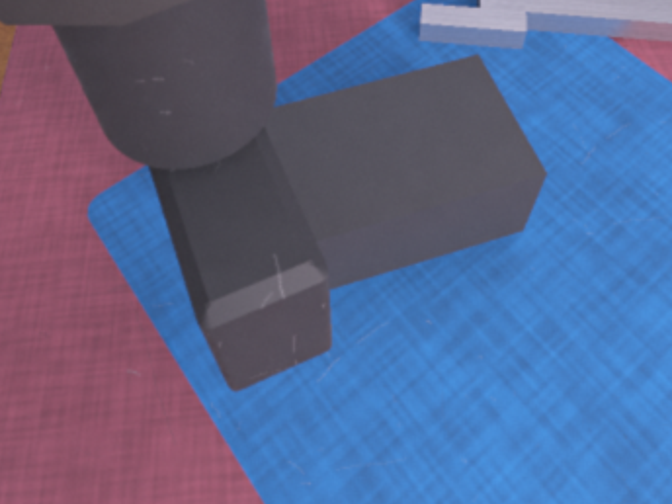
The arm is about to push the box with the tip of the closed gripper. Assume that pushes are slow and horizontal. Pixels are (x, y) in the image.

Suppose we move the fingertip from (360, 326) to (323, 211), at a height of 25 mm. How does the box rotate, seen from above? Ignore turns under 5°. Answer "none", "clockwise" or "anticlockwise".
clockwise
